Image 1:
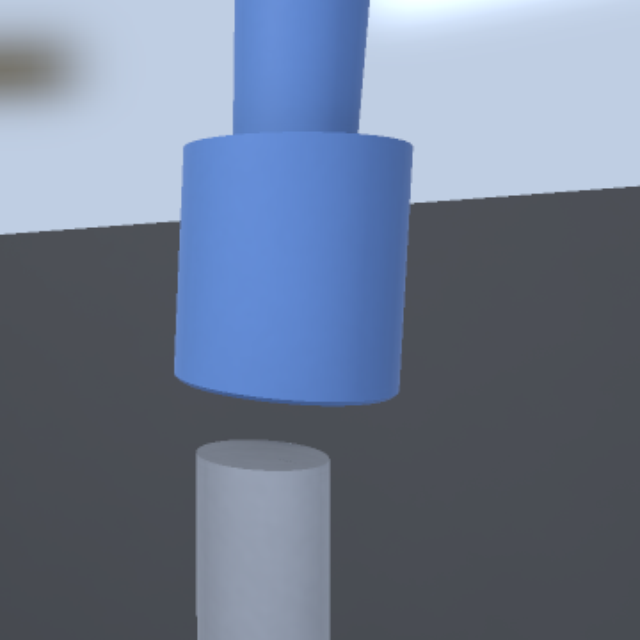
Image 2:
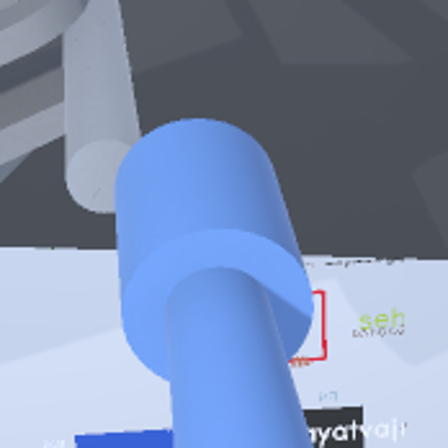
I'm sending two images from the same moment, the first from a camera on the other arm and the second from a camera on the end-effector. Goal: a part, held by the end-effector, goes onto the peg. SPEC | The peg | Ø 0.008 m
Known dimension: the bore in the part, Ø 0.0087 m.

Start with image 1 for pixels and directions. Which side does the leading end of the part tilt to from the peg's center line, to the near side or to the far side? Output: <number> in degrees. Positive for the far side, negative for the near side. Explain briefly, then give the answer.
If it were straight, the part would be seen about 82° from end-on
It's seen about 80° from end-on
Its tail end leans 82 - 80 = 2° to the near side, so its leading end points to the far side
=> 2
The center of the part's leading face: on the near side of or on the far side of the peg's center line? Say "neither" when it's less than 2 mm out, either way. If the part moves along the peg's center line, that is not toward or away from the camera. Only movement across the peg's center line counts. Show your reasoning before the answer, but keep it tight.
Image 1: leading end at [281, 382], peg at [261, 454]
Image 2: leading end at [195, 189], peg at [106, 176]
Let g be the gap along the axis, d the offset away from image 1's camera, and s the offset to the right in image 1
s ≈ 1.4 mm
In image 1 it looks 5.1 mm out along the axis: 0.97 g + 0.23 d = 5.1
In image 2 it looks 8.4 mm across the axis (right is positive): 0.99 d + 0.13 s = 8.4
Solving: g = 3.3 mm, d = 8.3 mm
=> far side
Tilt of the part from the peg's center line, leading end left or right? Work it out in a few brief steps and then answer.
Leading end at [281, 382]
20 mm back along its center line: [295, 106]
If it were straight, that would be at [280, 108]
The difference has a component of 14.5 px right
At about 14.44 px/mm, that's 14.5 / 14.44 = 1.0 mm
Its tail end leans asin(1.0 / 20) = 3° that way, so its leading end points left
=> left
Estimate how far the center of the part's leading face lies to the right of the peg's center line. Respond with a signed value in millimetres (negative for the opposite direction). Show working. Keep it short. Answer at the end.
Leading end at [281, 382], peg at [261, 454]
Gap along the axis ≈ 3.3 mm
Pushed straight on, it lands at [282, 428]
Its miss has a component of 20.7 px right
Scale that way ≈ 15.31 px/mm
Offset = 20.7 / 15.31 = 1.4 mm
=> 1.4
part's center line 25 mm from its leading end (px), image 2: [231, 388]
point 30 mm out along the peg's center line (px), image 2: [126, 396]
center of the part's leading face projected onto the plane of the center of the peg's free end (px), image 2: [190, 171]
